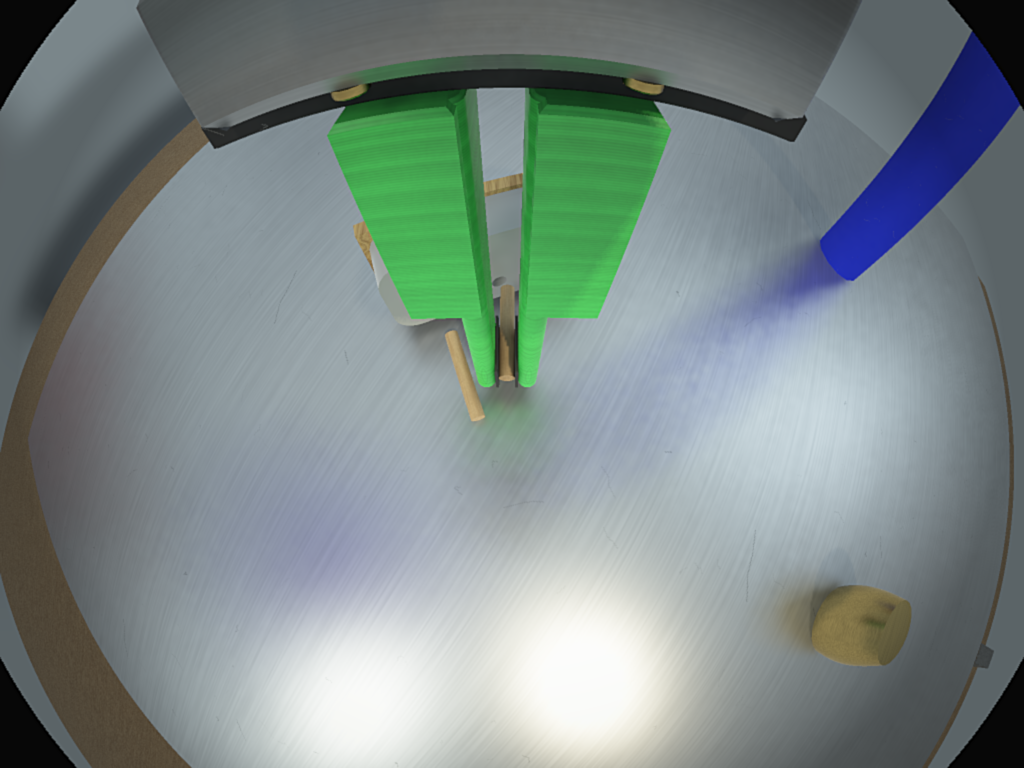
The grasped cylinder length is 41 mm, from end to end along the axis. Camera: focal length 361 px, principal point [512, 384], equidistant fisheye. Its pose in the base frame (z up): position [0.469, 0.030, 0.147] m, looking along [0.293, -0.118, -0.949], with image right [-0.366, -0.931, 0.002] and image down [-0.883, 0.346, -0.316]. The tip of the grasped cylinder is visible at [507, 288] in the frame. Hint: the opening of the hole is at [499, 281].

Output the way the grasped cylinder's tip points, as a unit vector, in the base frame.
[0.93, -0.37, -0.01]

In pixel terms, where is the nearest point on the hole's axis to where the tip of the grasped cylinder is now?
[503, 289]

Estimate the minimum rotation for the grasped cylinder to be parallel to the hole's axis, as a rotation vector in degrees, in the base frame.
[0, -1, 21]

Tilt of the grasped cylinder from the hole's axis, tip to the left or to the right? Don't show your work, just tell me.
Right

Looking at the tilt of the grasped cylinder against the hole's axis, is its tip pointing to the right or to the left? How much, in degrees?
Right, 20.7°

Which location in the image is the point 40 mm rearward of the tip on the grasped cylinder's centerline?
[506, 376]

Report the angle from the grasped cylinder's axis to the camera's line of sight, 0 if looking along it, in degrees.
55.7°

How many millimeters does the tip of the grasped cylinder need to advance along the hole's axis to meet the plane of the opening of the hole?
4.7 mm

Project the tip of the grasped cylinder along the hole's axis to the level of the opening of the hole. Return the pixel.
[503, 280]

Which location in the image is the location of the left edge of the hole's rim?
[492, 284]

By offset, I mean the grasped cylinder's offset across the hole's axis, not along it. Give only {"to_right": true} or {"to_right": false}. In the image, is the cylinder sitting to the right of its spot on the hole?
{"to_right": true}

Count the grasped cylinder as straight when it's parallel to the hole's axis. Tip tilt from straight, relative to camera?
5.7° away from the camera.

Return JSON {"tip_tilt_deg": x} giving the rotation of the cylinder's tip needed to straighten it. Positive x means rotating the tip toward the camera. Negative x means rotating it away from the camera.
{"tip_tilt_deg": 5.7}

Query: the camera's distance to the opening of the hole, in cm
15.8 cm

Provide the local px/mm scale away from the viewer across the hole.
1.2

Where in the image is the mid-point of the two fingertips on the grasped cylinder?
[507, 360]

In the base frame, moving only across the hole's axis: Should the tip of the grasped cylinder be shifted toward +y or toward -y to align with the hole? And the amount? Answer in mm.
+y, 2.0 mm
